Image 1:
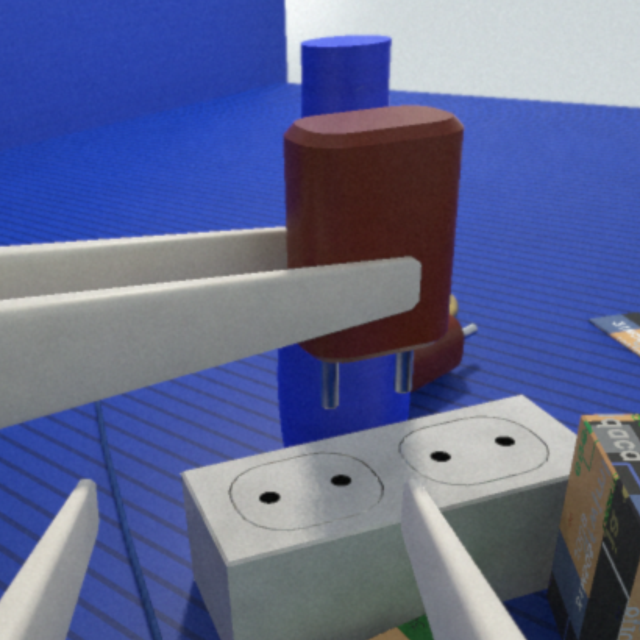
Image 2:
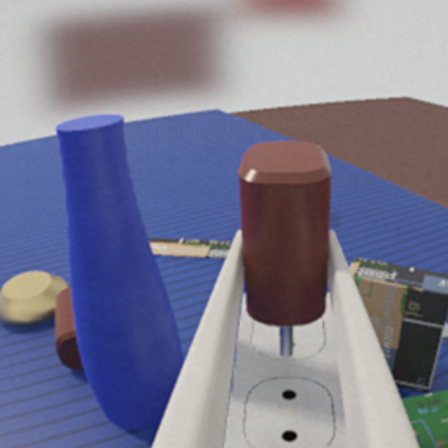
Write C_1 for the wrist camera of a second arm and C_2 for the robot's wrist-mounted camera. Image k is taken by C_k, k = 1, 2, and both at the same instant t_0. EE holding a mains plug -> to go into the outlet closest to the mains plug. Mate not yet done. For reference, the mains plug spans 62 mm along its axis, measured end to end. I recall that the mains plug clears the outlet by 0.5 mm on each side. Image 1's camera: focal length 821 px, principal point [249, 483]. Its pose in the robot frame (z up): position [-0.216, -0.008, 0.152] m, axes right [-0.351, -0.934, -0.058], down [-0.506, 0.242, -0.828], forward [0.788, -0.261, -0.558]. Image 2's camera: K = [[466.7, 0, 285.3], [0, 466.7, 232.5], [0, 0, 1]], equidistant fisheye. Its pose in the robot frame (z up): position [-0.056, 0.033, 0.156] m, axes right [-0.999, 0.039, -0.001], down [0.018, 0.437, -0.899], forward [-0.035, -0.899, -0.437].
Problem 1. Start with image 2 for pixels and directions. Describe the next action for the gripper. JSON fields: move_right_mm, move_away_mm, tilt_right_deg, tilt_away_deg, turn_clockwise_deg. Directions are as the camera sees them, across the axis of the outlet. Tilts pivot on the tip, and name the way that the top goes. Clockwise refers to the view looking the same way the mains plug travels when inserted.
{"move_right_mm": 1.0, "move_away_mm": -16.4, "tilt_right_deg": 0, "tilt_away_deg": 0, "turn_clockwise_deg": 0}
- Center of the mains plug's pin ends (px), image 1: [366, 398]
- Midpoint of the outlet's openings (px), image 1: [305, 488]
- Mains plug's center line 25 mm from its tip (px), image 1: [368, 298]
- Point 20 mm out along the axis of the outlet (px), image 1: [304, 418]
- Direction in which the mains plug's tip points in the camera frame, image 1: [0.06, 0.83, 0.55]
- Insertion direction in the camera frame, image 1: [0.06, 0.83, 0.56]
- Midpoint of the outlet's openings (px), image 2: [289, 414]
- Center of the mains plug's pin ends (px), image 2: [286, 335]
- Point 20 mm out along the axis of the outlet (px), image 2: [289, 371]
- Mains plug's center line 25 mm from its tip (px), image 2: [285, 272]
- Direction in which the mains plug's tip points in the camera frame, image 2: [0.01, 0.90, 0.43]
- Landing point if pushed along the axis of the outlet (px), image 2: [286, 381]
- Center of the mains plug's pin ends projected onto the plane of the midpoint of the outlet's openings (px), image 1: [364, 472]
